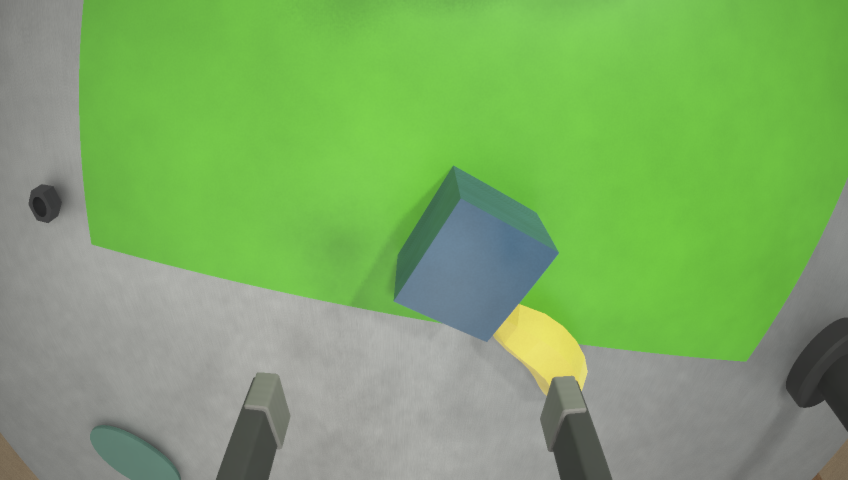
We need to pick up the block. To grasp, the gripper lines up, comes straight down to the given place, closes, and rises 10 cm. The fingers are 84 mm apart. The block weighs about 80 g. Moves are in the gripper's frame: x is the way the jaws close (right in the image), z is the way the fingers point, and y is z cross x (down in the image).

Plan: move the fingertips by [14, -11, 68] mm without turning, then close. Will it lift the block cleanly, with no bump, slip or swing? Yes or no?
Yes
